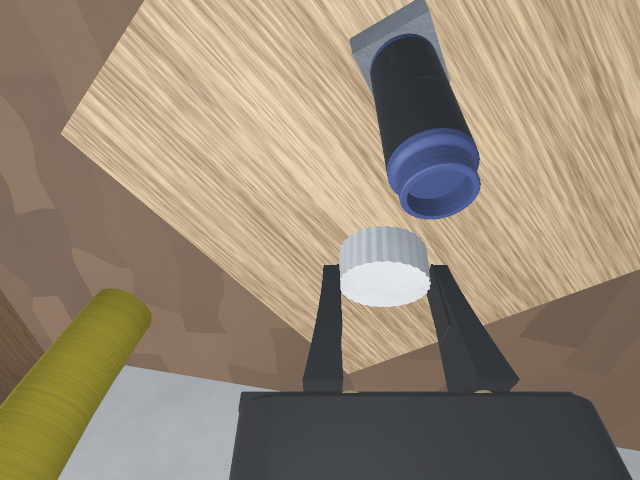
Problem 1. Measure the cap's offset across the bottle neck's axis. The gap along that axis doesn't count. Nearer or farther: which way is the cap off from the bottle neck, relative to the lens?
Farther
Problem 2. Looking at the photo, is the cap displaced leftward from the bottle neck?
Yes
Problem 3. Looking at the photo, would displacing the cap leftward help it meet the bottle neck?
No
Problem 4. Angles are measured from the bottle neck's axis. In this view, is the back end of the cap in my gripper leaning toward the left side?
Yes
